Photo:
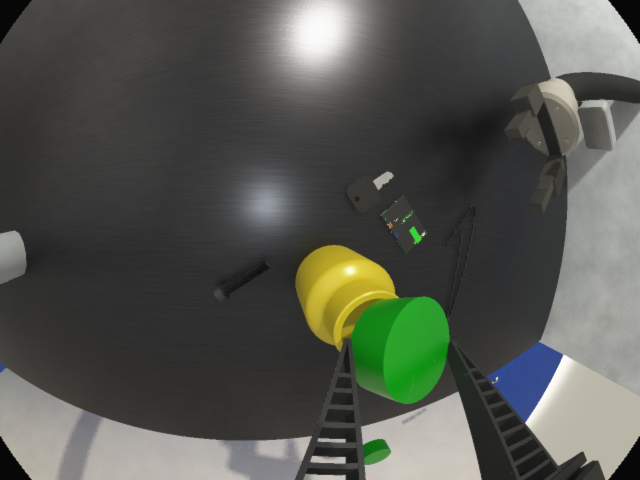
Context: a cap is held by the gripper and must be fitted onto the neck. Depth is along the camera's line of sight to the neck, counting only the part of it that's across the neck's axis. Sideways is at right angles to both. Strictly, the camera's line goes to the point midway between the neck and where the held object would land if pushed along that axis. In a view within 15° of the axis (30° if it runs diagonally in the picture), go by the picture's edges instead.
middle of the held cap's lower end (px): (386, 345)
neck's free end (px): (372, 328)
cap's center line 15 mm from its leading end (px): (412, 349)
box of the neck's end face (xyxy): [335, 293, 405, 359]
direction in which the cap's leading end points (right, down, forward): [-0.49, 0.21, 0.84]
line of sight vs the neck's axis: 40°
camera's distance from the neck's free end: 11.8 cm
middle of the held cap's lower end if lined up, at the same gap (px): (383, 341)
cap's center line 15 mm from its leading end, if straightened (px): (403, 364)
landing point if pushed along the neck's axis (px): (375, 333)
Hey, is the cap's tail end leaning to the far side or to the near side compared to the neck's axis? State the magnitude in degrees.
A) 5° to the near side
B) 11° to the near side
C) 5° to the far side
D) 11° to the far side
A
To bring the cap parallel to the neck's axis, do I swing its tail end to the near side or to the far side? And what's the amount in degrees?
5° to the far side
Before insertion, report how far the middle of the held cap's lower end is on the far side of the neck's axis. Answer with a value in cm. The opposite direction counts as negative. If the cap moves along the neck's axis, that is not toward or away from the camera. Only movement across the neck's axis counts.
0.4
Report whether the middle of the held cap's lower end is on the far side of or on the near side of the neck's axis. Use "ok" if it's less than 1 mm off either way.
far side
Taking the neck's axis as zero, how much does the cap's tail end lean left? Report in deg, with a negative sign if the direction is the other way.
-27
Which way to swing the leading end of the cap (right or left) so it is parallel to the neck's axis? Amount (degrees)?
27° right
